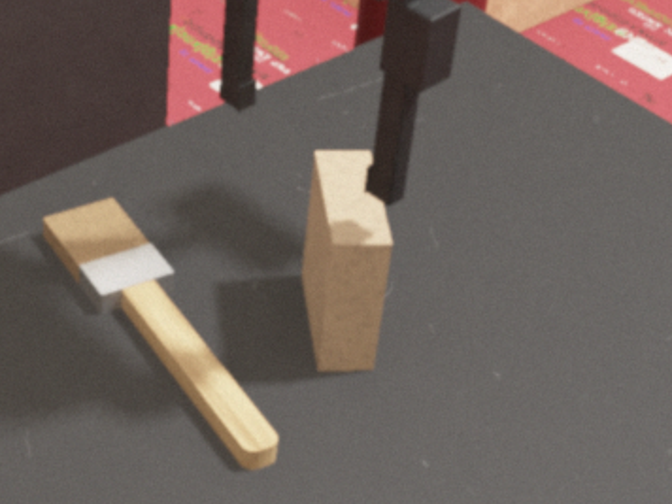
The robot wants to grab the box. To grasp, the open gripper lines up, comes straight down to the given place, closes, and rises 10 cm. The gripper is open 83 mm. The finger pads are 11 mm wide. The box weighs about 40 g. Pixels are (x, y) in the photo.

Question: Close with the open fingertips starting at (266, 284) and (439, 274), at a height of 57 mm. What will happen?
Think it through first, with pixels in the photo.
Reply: Way in: clear.
The fingers overlap it by 23 mm from their tips.
Width at the pads: 27 mm
Once gripped, the pads press on it head-on.
Weight: about 40 g
Center of mass: (344, 260), 34 mm horizontally from the middle of where it's gripped
The pads can hold that.
Answer: It's held firmly, and lifts cleanly.
